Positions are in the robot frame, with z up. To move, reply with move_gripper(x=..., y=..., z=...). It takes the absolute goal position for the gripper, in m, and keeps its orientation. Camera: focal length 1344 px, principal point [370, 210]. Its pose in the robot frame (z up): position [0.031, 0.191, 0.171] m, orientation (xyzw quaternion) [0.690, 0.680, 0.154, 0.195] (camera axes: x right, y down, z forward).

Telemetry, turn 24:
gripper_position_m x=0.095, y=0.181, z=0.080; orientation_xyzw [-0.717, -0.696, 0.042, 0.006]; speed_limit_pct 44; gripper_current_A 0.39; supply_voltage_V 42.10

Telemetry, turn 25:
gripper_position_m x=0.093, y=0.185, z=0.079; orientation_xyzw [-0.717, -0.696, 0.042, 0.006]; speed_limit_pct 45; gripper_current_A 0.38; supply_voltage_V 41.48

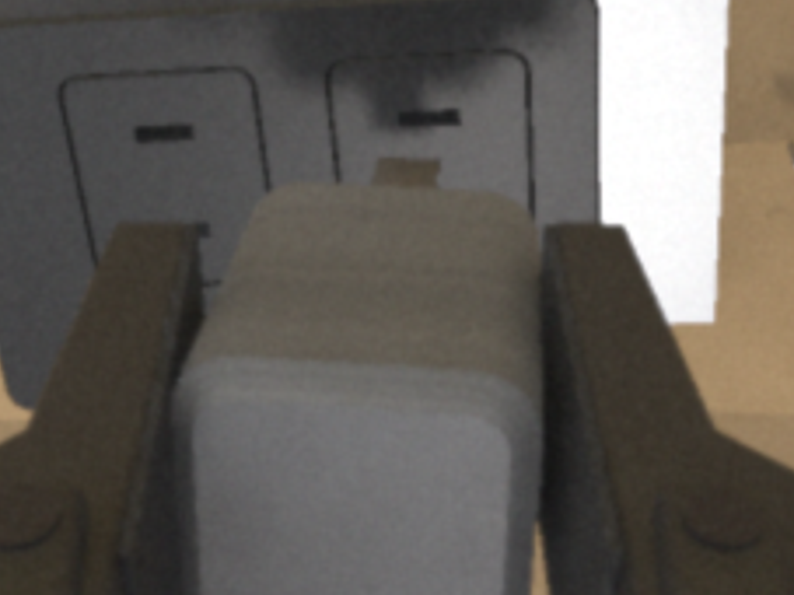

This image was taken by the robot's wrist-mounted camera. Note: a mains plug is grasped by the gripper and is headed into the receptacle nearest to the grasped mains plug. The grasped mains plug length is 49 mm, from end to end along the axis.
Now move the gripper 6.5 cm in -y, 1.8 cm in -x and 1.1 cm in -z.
move_gripper(x=0.075, y=0.120, z=0.068)
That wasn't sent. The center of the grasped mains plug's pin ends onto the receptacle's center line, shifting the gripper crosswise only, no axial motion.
move_gripper(x=0.096, y=0.187, z=0.079)
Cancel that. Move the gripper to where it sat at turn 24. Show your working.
Now at x=0.093, y=0.185, z=0.079
Move by x=0.002, y=-0.004, z=0.001
x: 0.093 + 0.002 = 0.095
y: 0.185 - 0.004 = 0.181
z: 0.079 + 0.001 = 0.080
Answer: move_gripper(x=0.095, y=0.181, z=0.080)
